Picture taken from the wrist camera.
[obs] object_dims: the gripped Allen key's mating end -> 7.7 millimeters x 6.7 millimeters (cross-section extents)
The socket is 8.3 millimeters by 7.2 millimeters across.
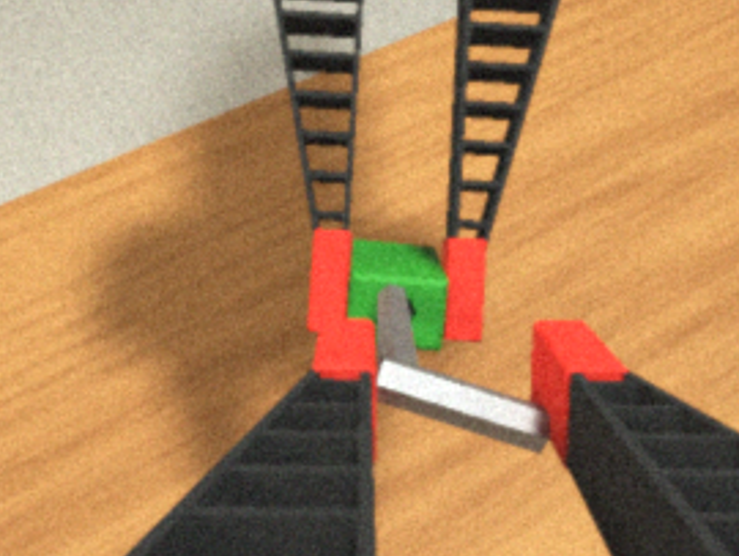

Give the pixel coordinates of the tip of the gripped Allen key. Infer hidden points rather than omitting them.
[392, 298]
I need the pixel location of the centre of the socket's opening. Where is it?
[400, 311]
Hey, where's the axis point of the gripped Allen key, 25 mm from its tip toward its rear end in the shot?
[394, 321]
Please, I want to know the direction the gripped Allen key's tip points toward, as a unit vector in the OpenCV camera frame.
[0.04, -0.09, 1.00]
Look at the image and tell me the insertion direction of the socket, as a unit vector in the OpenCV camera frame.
[0.02, -0.15, 0.99]
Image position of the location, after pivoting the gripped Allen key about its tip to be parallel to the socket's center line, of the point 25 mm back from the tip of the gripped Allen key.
[396, 327]
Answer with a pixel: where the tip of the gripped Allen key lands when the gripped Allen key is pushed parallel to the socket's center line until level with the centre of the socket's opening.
[392, 298]
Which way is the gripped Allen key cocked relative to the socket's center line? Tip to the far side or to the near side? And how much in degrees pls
3.3 degrees to the far side
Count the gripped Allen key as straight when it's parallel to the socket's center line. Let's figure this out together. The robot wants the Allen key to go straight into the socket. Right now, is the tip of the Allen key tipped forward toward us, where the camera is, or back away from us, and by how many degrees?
Back away from us, 3.3 degrees.
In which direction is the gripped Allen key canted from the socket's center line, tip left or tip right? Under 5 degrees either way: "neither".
neither
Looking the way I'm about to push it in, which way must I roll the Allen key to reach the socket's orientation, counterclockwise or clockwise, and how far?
Counterclockwise, 12.5°.
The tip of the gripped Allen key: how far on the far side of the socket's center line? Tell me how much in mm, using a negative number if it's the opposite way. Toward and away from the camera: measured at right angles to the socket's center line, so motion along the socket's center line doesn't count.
-4
